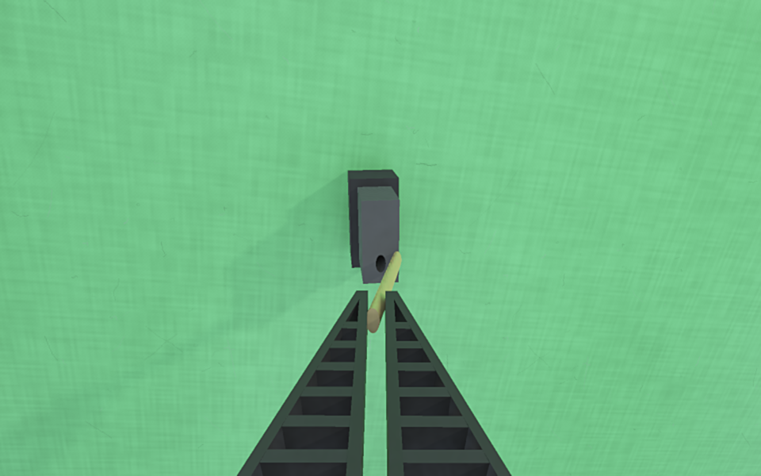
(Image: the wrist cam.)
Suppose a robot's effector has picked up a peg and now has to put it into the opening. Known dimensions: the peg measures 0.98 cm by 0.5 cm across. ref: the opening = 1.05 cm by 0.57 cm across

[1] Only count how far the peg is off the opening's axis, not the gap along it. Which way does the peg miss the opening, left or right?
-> right

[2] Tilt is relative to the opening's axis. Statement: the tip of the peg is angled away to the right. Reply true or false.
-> true

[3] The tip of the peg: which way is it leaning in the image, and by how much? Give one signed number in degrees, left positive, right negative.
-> -12°

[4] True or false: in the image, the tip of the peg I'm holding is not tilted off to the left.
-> True

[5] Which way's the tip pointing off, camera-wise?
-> Away from the camera.
